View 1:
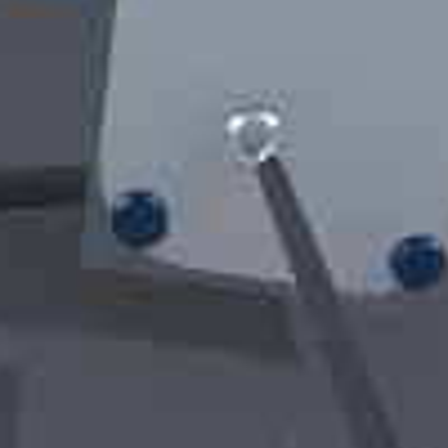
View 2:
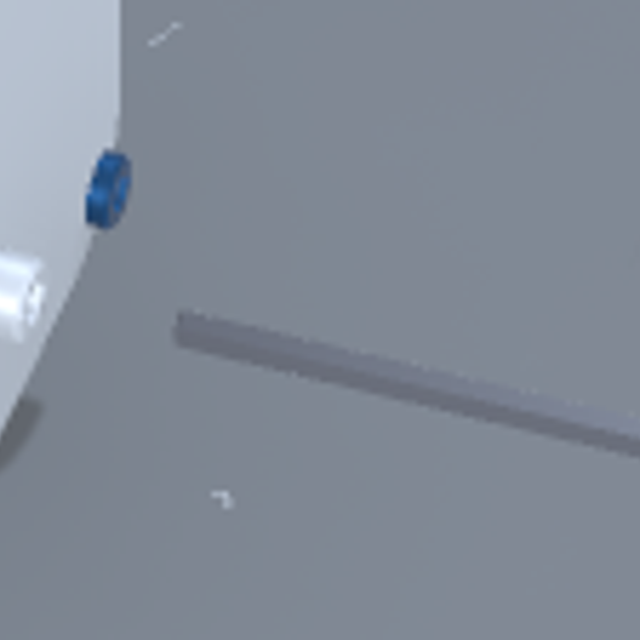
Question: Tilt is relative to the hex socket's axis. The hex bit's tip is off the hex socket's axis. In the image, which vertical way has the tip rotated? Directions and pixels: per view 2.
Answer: Down

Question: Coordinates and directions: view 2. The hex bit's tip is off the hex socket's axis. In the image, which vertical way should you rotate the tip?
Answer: Up

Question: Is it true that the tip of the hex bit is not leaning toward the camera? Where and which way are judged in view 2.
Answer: No

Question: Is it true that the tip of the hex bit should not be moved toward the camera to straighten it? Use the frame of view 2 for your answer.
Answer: Yes

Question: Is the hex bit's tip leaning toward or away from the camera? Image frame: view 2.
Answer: It's leaning toward the camera.

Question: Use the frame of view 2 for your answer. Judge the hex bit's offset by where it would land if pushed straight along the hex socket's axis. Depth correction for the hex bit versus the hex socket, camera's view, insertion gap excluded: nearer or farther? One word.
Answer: farther

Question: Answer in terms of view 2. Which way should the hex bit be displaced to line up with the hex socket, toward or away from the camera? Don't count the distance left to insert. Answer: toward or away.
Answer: away

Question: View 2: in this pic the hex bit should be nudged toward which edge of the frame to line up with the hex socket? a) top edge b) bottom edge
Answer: b
